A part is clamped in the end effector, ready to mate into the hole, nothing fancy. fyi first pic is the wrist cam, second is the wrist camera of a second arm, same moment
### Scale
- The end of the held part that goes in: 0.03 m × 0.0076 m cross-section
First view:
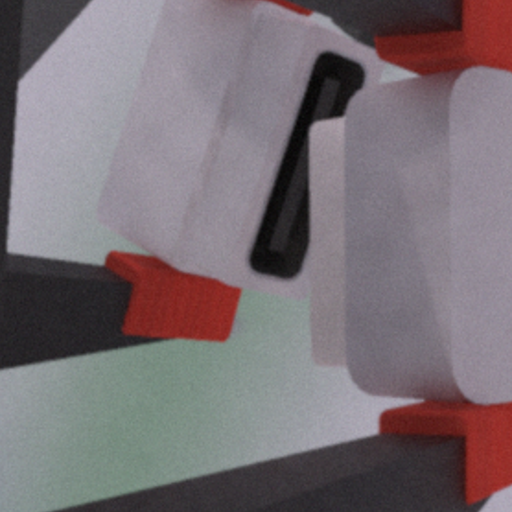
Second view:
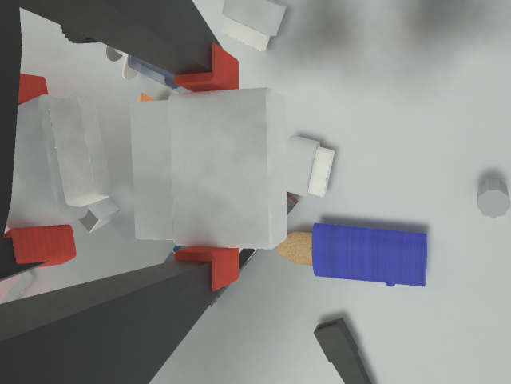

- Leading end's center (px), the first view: (334, 244)
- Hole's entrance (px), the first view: (307, 166)
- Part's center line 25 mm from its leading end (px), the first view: (475, 236)
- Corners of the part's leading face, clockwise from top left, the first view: (308, 120), (358, 126), (359, 363), (309, 367)
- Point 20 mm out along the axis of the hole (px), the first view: (396, 201)
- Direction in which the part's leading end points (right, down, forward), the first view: [-0.74, 0.02, 0.67]
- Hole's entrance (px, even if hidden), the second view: (145, 170)
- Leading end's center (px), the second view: (95, 143)
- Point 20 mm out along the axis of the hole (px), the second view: (82, 171)
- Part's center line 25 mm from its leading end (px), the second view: (24, 171)
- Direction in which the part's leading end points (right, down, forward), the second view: [0.91, -0.29, -0.30]
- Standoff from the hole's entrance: 13.8 mm
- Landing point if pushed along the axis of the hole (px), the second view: (140, 141)
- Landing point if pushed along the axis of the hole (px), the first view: (276, 217)
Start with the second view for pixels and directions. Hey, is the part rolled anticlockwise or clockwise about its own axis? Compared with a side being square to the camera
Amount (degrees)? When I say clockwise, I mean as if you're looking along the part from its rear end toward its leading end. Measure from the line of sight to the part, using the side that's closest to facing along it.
Anticlockwise, 23.8°
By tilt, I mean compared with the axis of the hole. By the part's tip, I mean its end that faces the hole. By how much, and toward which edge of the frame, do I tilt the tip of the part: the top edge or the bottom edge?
16.9° toward the bottom edge
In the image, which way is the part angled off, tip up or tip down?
Tip up
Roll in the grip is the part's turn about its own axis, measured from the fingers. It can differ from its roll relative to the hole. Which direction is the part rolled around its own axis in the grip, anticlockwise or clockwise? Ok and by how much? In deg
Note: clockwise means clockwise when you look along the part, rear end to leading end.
0.0°
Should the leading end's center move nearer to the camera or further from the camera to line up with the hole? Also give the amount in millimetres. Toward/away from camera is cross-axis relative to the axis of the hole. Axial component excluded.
Further, 2.1 mm
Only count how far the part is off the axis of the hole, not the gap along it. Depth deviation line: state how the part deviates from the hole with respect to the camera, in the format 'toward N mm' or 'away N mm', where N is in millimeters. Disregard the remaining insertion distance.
toward 2.1 mm
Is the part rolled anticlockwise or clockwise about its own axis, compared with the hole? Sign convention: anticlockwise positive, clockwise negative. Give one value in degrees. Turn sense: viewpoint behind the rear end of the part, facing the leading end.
10.8
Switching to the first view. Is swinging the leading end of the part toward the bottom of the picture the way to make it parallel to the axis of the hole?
No
